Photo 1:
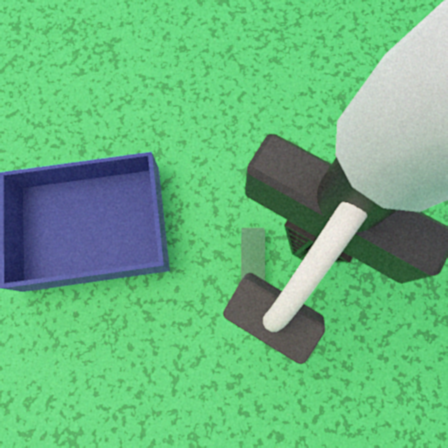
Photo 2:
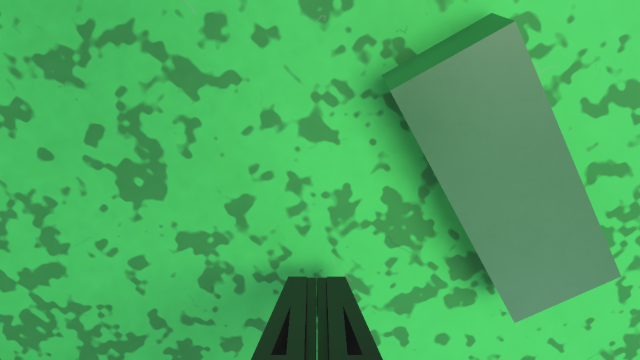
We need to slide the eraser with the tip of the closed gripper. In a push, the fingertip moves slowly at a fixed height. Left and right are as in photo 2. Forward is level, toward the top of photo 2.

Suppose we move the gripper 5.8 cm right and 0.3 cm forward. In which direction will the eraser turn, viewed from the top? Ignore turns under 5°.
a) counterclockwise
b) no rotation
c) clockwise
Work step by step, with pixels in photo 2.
The push goes from [316, 295] to [581, 281].
In photo 2, it goes mostly right.
The center of mass is at [503, 177]. Projected to the push's height, it's at [506, 181].
The push's line passes below the center of mass.
Pushing right, below the center of mass, turns it counterclockwise.
Answer: a
